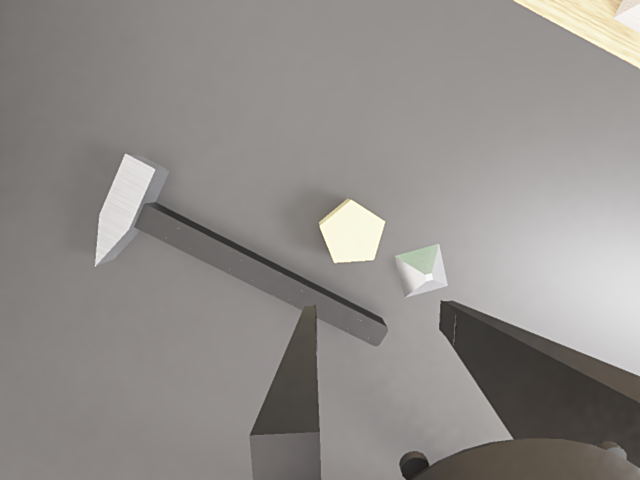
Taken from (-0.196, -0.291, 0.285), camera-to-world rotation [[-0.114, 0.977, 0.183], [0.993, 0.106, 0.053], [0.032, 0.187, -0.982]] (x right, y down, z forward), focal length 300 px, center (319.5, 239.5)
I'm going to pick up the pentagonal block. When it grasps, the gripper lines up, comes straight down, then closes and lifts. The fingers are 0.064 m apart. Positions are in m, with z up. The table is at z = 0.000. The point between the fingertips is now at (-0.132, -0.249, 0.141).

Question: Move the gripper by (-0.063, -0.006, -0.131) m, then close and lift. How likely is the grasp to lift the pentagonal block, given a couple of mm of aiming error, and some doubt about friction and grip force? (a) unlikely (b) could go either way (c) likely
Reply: a

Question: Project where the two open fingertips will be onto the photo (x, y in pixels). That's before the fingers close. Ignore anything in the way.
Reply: (315, 189) and (385, 188)
